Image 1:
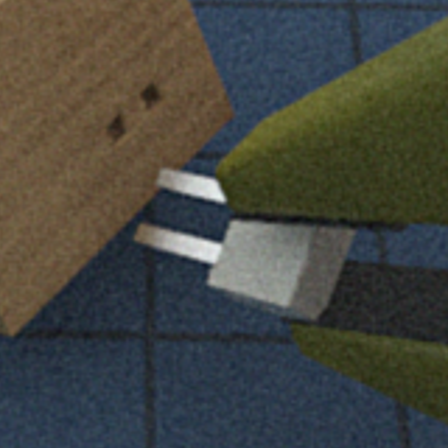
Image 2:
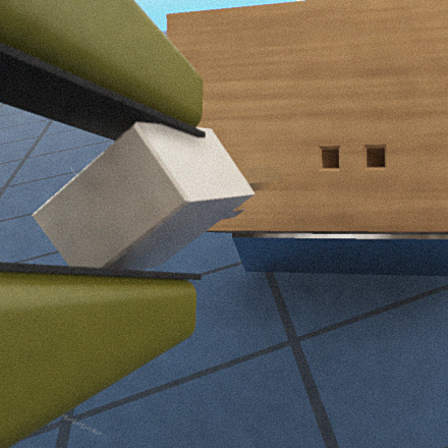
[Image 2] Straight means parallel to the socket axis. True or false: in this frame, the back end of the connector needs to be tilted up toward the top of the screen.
True

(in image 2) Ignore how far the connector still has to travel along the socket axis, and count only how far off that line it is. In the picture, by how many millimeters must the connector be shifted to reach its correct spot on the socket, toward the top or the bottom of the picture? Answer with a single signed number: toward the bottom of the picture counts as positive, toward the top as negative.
-9.3 mm

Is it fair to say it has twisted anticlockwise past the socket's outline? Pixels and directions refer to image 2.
Yes

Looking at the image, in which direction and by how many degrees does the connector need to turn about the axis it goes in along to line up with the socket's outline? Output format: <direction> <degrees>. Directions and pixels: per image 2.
clockwise 31.7

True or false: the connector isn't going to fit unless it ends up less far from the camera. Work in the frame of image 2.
True

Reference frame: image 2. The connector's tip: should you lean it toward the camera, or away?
toward

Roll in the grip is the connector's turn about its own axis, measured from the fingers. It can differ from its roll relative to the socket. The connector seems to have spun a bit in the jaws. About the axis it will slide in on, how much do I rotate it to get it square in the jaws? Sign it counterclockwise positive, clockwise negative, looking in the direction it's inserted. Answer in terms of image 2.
-32.2°
